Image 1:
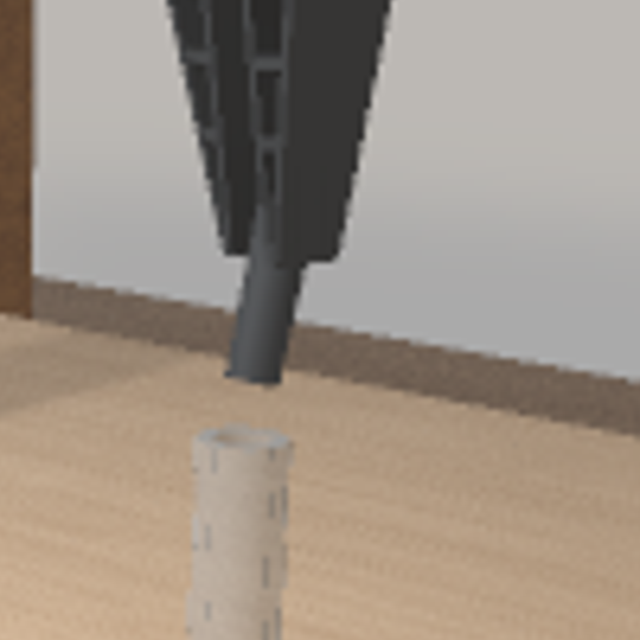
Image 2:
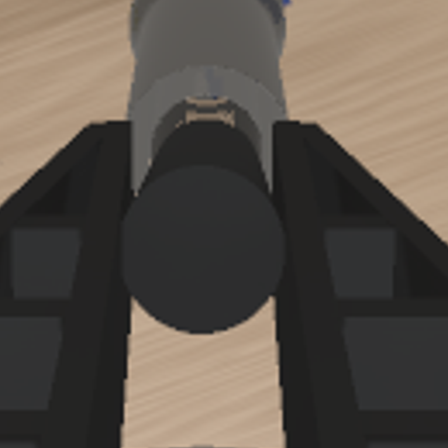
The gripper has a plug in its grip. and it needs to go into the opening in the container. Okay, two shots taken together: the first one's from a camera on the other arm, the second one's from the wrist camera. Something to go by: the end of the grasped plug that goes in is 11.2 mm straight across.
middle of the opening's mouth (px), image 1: (243, 437)
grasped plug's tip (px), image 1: (252, 380)
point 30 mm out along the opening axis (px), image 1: (251, 282)
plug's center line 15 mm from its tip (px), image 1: (268, 303)
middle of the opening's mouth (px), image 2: (206, 149)
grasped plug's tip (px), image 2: (207, 172)
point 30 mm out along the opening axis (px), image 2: (206, 254)
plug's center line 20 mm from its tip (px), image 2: (205, 201)
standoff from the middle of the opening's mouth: 11.1 mm
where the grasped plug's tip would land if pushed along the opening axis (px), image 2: (207, 138)
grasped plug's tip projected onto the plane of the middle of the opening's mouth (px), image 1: (249, 437)
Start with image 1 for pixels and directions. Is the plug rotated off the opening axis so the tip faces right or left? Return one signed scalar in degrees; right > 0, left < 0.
-8.9
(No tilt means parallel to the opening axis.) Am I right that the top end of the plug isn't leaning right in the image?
No
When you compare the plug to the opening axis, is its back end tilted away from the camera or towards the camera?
away
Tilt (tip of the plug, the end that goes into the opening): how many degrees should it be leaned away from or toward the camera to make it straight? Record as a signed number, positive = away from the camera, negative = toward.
6.4°
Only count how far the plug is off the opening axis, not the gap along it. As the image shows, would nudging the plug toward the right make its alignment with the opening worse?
Yes
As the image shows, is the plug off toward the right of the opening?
Yes
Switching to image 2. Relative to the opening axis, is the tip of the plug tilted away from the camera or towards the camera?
away
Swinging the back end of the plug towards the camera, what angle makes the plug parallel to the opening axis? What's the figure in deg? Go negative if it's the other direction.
-11.0
